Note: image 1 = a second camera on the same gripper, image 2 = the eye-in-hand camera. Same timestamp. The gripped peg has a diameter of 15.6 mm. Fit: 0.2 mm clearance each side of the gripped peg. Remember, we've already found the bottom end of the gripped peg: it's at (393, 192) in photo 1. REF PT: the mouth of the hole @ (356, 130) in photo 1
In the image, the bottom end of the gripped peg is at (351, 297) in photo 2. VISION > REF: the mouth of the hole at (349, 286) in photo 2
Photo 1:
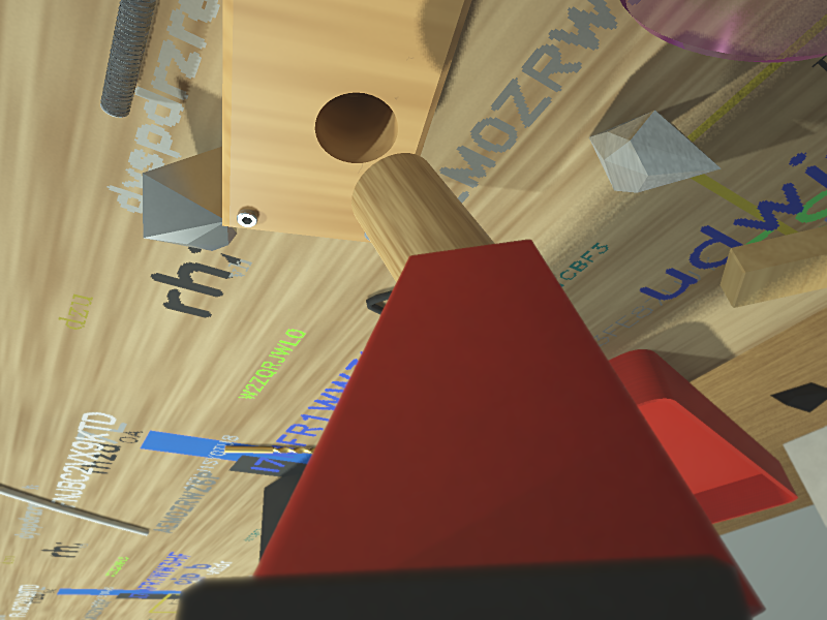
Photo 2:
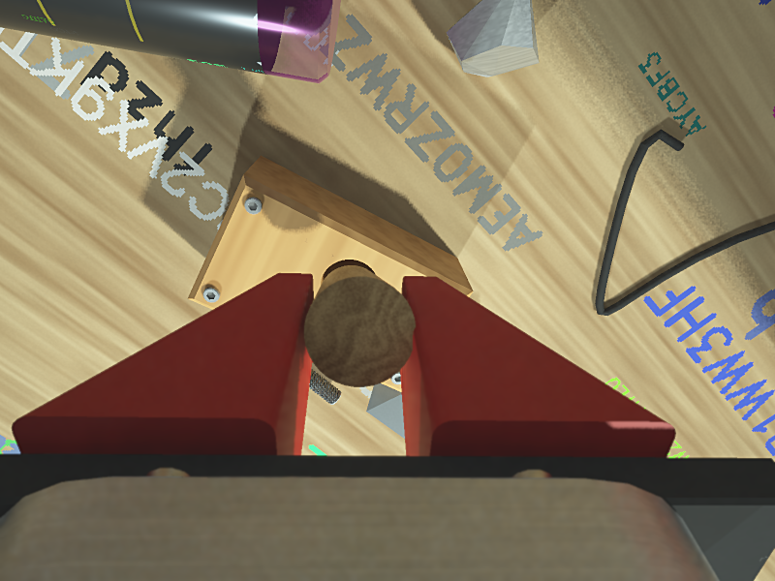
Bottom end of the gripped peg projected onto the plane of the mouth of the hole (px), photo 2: (352, 267)
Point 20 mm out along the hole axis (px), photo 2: (348, 320)
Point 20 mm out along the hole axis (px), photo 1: (361, 200)
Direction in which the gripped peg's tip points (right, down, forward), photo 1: [-0.43, -0.69, 0.58]
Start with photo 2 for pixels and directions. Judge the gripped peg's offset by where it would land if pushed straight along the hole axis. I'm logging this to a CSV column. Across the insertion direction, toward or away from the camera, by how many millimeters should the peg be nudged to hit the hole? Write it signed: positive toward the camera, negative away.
-5.7
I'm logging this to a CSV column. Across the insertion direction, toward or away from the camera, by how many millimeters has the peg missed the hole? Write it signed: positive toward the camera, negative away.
5.7
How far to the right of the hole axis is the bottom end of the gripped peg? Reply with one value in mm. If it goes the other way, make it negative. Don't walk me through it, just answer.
0.5
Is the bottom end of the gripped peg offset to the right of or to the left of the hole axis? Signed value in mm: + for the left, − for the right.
-0.5
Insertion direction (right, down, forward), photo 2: [-0.05, -0.40, 0.91]
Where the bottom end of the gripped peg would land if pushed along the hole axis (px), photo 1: (386, 125)
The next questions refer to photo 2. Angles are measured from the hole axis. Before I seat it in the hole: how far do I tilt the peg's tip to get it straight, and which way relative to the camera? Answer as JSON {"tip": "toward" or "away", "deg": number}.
{"tip": "toward", "deg": 20.3}
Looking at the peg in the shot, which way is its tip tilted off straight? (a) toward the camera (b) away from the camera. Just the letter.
b
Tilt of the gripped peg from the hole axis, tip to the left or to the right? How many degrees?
Left, 1.4 degrees
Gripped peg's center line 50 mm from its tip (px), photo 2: (359, 329)
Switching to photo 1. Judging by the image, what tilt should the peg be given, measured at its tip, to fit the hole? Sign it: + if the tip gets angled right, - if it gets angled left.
20.2°
